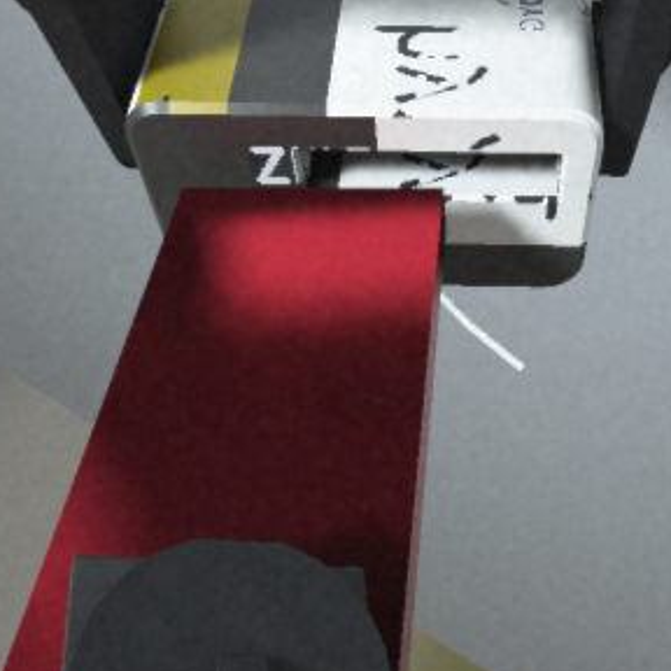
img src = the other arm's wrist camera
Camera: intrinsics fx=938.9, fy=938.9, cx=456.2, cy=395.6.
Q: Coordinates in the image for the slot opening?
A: (430, 176)
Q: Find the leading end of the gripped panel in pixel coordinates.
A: (316, 207)
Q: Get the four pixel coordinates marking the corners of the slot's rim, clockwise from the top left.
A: (297, 152), (563, 156), (557, 199), (305, 195)
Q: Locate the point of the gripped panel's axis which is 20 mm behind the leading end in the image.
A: (286, 339)
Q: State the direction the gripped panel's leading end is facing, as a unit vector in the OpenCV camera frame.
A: [0.05, -0.77, 0.63]
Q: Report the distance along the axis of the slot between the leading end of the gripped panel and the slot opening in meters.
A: 0.0043 m
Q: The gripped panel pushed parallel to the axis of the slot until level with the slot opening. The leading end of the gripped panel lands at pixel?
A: (320, 180)
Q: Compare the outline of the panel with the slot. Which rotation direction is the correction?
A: Clockwise
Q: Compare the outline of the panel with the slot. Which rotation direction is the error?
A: Counterclockwise
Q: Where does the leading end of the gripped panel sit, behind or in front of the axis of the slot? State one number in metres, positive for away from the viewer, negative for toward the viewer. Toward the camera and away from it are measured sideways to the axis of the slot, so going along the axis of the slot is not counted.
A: 0.0027
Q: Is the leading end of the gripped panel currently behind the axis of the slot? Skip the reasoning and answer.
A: Yes
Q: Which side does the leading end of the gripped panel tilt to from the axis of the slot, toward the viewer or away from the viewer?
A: Away
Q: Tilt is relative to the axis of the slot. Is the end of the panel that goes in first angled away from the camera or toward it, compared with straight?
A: away
